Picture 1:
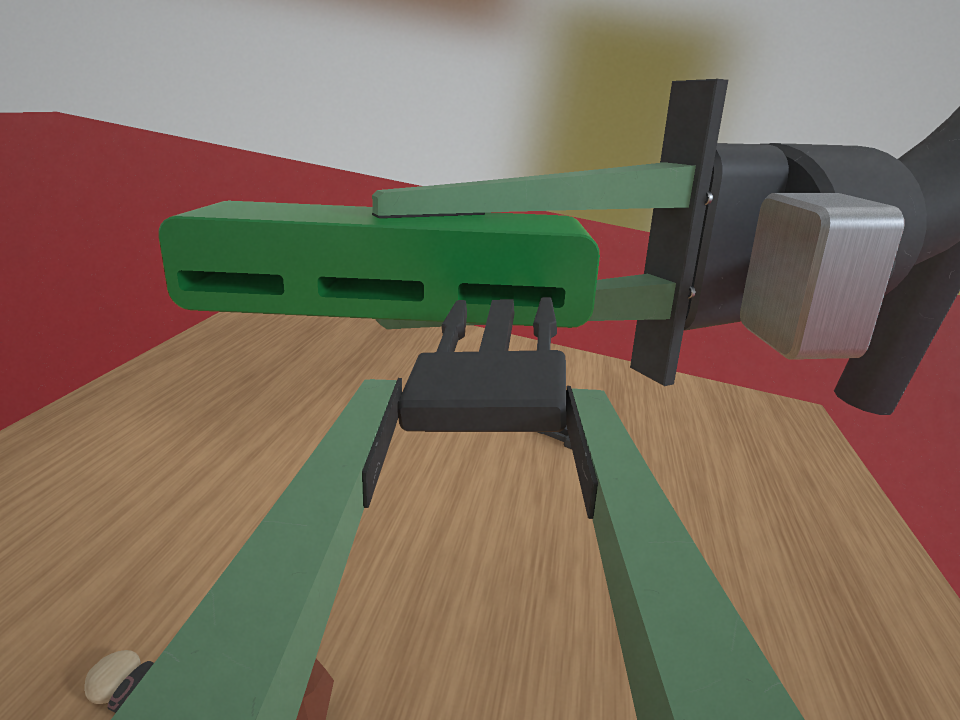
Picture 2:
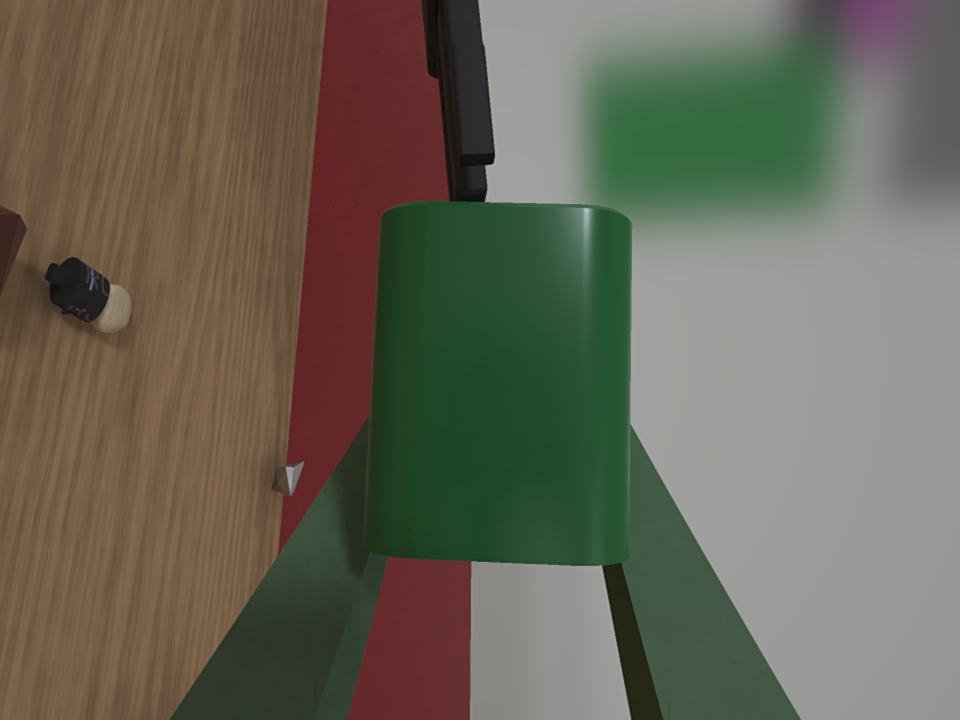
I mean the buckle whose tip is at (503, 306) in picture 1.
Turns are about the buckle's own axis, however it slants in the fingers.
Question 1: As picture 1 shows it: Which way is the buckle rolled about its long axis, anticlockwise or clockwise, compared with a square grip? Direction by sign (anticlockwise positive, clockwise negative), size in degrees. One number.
7.0
